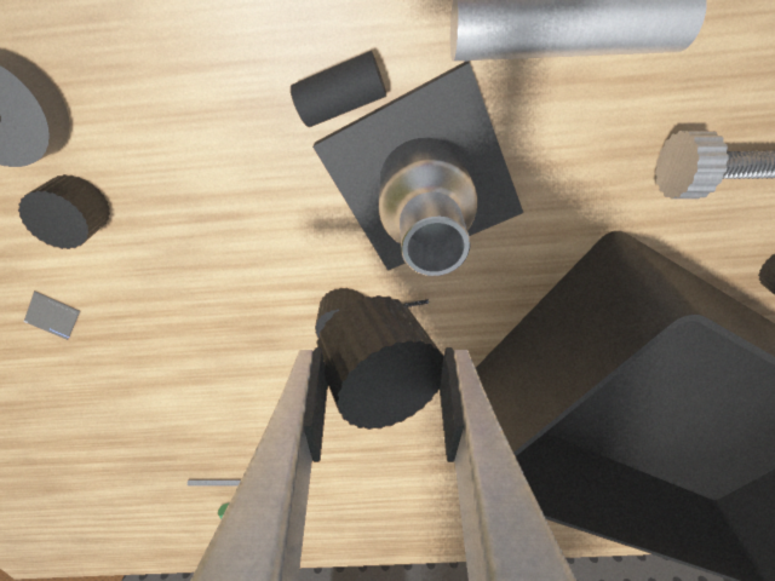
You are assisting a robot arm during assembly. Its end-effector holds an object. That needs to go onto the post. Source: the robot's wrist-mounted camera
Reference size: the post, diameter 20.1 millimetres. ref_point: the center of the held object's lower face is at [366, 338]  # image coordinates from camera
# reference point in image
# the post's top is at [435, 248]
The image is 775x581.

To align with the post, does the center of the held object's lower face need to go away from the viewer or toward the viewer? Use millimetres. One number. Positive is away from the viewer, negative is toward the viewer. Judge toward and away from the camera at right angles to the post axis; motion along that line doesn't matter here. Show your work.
Leading end at [366, 338], post at [435, 248]
Gap along the axis ≈ 32.5 mm
Pushed straight on, it lands at [370, 265]
Its miss has a component of 12.3 px away from the viewer
Scale that way ≈ 2.89 px/mm
Offset = 12.3 / 2.89 = 4.3 mm
Final answer: -4.3
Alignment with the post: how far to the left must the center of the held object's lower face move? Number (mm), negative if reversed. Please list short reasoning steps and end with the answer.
Leading end at [366, 338], post at [435, 248]
Gap along the axis ≈ 32.5 mm
Pushed straight on, it lands at [370, 265]
Its miss has a component of 66.7 px to the left
Scale that way ≈ 3.4 px/mm
Offset = 66.7 / 3.4 = 19.6 mm
Final answer: -19.6
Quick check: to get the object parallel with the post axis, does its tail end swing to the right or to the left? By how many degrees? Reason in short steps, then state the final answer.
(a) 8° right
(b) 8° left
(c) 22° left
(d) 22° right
Leading end at [366, 338]
10 mm back along its center line: [382, 367]
If it were straight, that would be at [365, 369]
The difference has a component of 17.1 px to the right
At about 4.54 px/mm, that's 17.1 / 4.54 = 3.8 mm
Its tail end leans asin(3.8 / 10) = 22° that way, so its leading end points to the left
Final answer: c
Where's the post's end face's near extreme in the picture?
[435, 218]
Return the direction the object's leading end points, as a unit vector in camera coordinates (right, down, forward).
[-0.38, -0.52, 0.77]
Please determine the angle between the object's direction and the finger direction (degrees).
25
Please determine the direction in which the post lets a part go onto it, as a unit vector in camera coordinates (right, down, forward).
[0.00, -0.57, 0.82]
